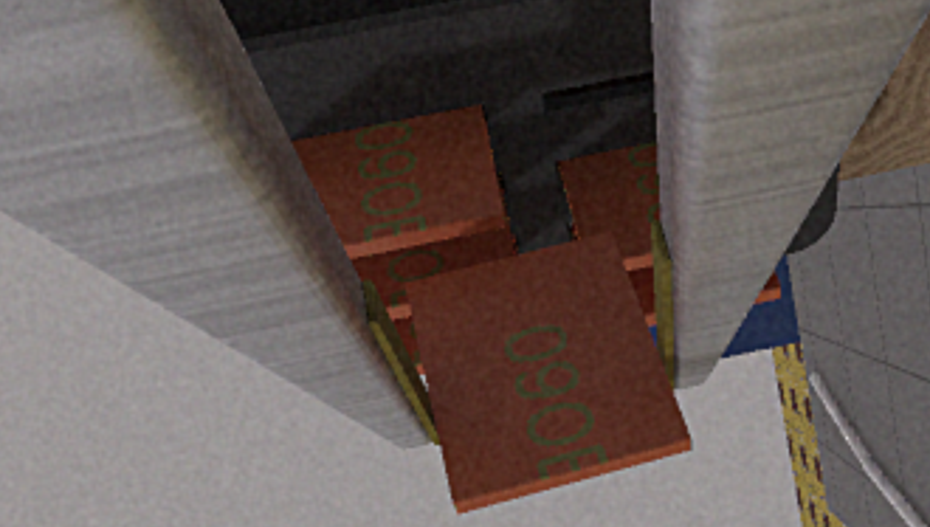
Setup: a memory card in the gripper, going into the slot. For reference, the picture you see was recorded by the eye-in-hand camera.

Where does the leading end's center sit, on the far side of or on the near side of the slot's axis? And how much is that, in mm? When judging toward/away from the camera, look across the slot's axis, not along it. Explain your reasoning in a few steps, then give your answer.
Leading end at (510, 262), slot at (645, 84)
Gap along the axis ≈ 20.1 mm
Pushed straight in, it lands at (488, 154)
Its miss has a component of 25.3 px to the far side
Scale that way ≈ 7.14 px/mm
Offset = 25.3 / 7.14 = 3.5 mm
Final answer: 3.5 mm to the far side

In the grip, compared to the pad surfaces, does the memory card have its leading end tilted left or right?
left

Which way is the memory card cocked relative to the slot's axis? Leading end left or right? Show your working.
Leading end at (510, 262)
30 mm back along its center line: (570, 461)
If it were straight, that would be at (552, 466)
The difference has a component of 18.8 px right
At about 10.11 px/mm, that's 18.8 / 10.11 = 1.9 mm
Its tail end leans asin(1.9 / 30) = 4° that way, so its leading end points left
Final answer: left

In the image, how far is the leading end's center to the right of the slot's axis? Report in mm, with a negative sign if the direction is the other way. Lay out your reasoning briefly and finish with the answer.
Leading end at (510, 262), slot at (645, 84)
Gap along the axis ≈ 20.1 mm
Pushed straight in, it lands at (488, 154)
Its miss has a component of 169.7 px left
Scale that way ≈ 8.14 px/mm
Offset = 169.7 / 8.14 = 20.8 mm
Final answer: -20.8
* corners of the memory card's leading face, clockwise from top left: (404, 282), (610, 230), (612, 244), (409, 295)
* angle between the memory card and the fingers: 75 deg
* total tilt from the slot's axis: 4 deg
